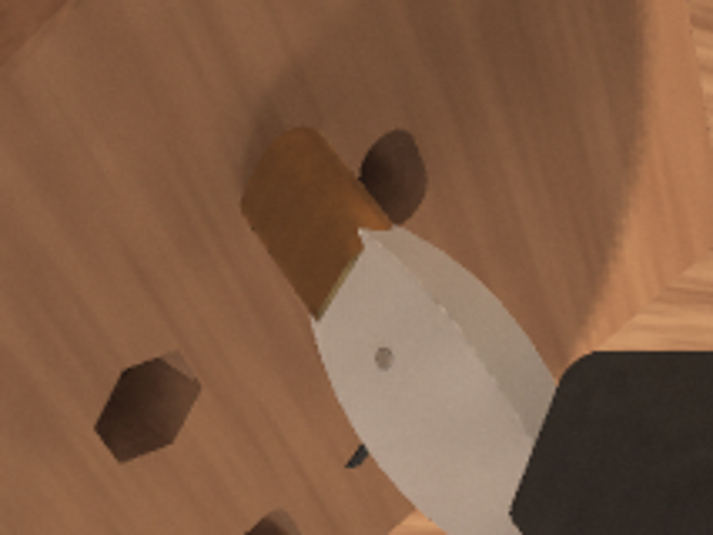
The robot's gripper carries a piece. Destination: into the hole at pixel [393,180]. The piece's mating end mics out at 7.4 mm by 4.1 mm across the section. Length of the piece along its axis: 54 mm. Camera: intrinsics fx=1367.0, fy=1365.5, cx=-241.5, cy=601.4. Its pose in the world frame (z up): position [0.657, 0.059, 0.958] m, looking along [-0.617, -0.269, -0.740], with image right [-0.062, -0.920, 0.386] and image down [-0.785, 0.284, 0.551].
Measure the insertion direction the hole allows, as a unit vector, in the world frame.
[0.00, 0.00, -1.00]
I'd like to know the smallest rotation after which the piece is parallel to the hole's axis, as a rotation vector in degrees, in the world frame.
[6, 20, 0]
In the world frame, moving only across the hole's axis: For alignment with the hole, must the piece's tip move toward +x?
no
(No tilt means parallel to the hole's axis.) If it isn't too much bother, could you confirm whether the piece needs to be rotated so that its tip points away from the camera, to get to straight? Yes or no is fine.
Yes
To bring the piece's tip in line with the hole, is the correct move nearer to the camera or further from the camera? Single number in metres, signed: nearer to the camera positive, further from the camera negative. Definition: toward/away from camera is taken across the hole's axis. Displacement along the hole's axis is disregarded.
-0.013
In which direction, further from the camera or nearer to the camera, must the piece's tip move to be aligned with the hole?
further
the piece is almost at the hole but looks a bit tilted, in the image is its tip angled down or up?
its tip is angled up.
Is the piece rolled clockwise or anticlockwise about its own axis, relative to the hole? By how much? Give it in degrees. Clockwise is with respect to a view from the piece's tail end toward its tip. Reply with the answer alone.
38.9 degrees clockwise
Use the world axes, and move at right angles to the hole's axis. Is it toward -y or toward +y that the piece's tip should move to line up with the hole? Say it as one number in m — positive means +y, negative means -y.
-0.013
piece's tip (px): [278, 172]
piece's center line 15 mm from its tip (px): [399, 336]
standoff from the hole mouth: 0.002 m
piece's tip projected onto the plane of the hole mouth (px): [255, 161]
